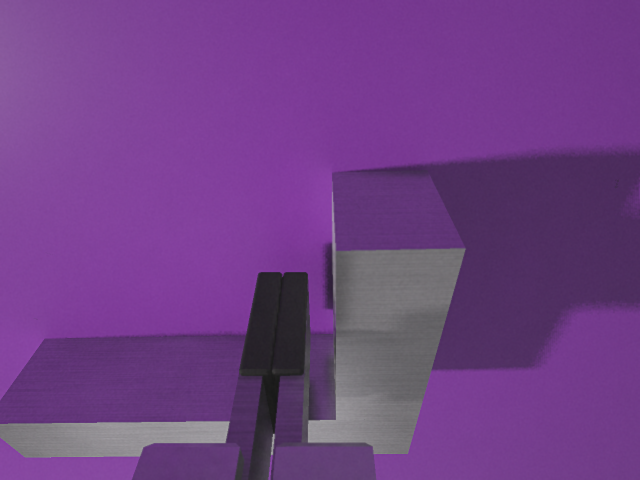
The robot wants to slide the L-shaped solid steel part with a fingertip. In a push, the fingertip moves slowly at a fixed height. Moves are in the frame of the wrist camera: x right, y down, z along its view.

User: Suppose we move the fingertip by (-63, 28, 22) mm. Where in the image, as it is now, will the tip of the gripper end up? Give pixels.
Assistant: (102, 378)

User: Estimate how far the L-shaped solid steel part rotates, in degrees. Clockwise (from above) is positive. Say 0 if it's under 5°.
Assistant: -12
